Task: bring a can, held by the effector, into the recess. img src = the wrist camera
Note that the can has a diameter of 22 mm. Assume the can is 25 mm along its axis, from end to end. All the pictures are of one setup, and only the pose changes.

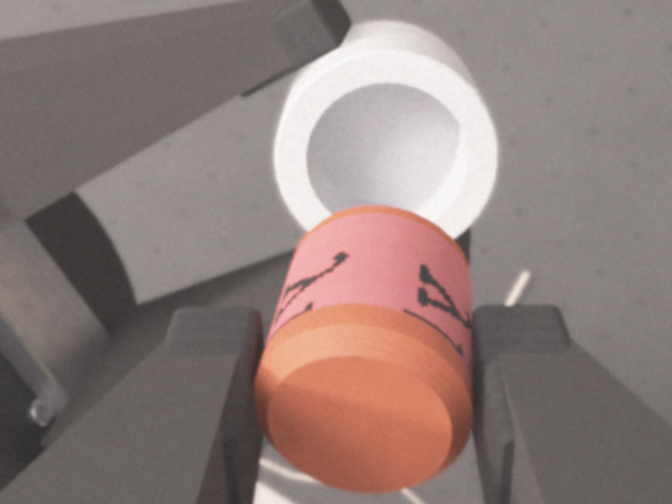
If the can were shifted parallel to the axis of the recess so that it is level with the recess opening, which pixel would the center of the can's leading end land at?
[378, 204]
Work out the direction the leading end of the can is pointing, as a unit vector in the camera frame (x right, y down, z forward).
[0.13, -0.43, 0.89]

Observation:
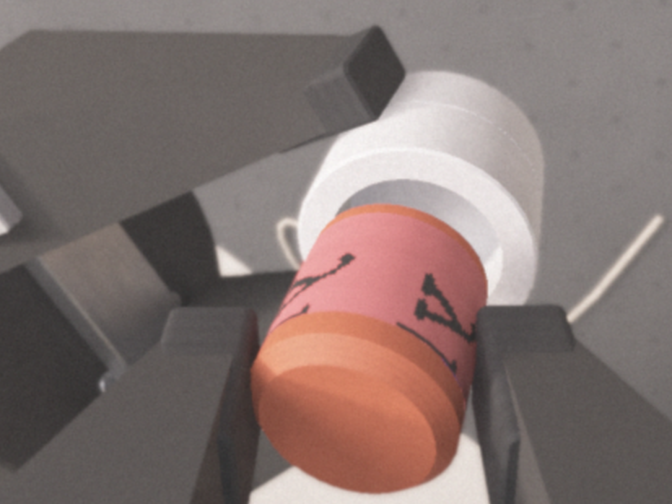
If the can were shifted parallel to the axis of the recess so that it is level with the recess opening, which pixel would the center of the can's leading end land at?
[414, 224]
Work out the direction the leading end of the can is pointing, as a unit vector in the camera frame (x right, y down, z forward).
[0.27, -0.49, 0.83]

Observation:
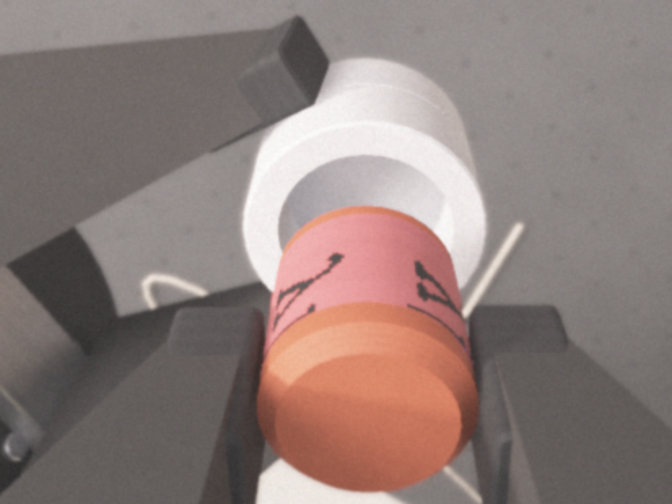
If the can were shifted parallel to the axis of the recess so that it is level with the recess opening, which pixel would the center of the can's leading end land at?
[365, 232]
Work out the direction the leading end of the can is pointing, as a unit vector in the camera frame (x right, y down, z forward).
[0.01, -0.42, 0.91]

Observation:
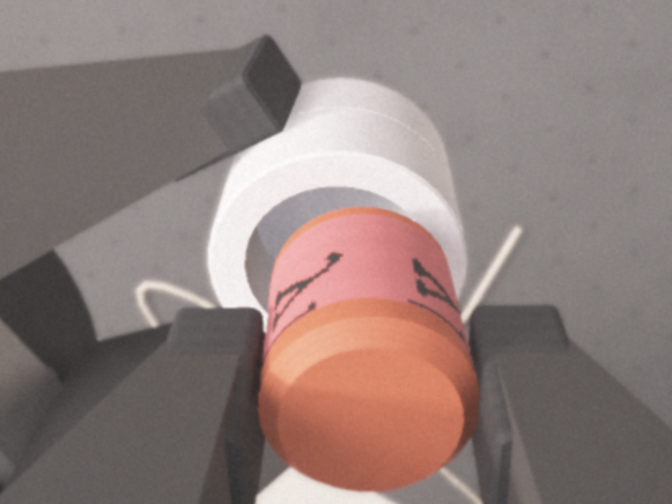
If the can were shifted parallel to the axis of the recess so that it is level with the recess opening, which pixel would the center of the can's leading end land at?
[360, 266]
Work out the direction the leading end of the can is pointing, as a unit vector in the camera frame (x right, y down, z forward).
[-0.02, -0.39, 0.92]

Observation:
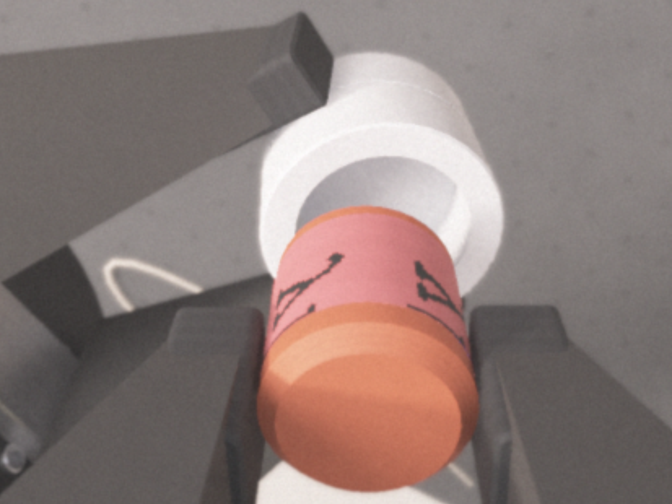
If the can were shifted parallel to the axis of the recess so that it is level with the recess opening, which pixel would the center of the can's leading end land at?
[360, 234]
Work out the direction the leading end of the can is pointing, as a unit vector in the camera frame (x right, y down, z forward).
[0.01, -0.42, 0.91]

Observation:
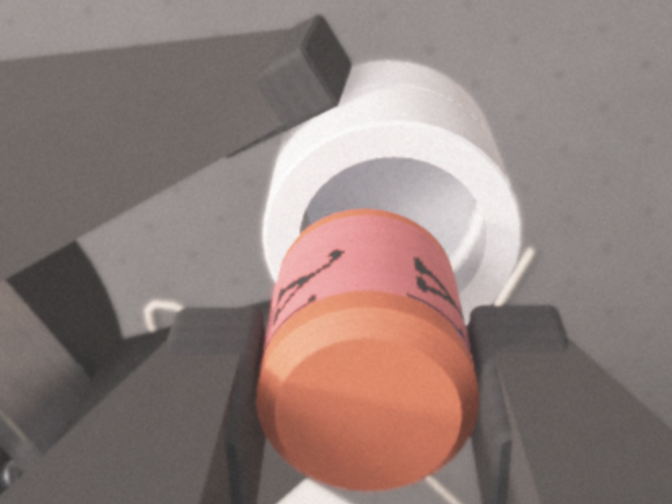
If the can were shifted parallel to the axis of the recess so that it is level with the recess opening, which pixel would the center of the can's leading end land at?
[365, 267]
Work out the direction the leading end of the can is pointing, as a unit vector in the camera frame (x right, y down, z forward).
[0.01, -0.34, 0.94]

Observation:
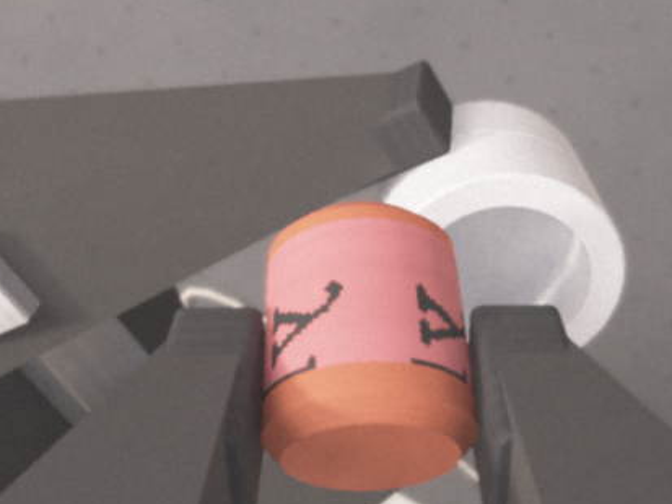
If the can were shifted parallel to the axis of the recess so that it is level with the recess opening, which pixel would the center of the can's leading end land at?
[361, 210]
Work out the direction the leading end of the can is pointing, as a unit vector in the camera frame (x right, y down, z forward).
[-0.03, -0.74, 0.68]

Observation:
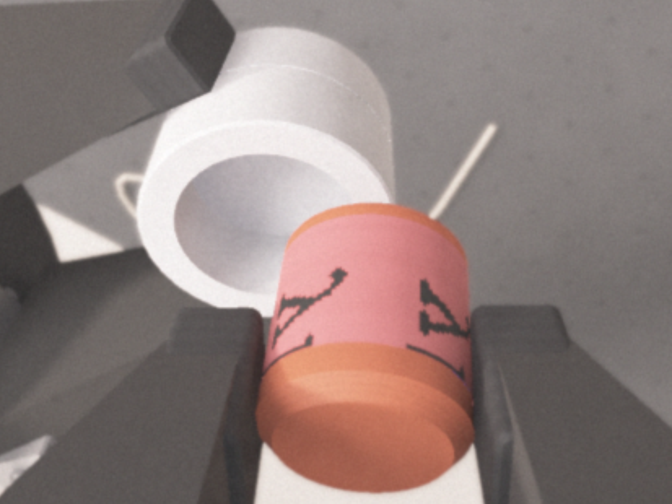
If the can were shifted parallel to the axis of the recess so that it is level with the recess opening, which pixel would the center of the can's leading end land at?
[375, 227]
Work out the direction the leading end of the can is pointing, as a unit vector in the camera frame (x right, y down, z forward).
[0.08, -0.65, 0.76]
